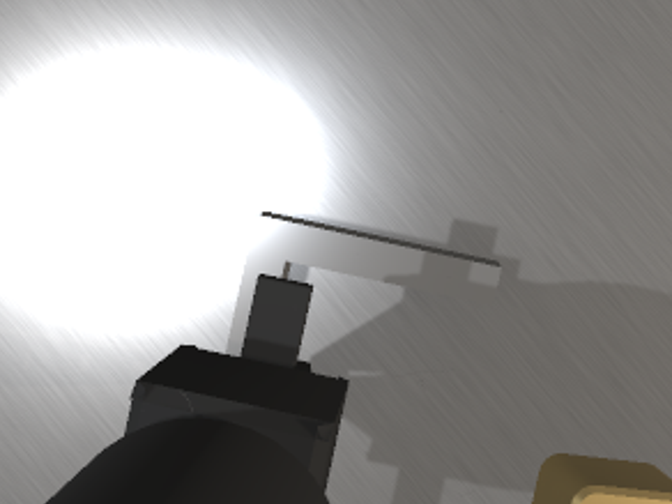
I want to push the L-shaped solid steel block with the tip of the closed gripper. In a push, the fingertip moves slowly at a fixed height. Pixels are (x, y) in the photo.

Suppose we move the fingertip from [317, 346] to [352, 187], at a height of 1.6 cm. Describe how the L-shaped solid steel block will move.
It slides along with almost no turn.
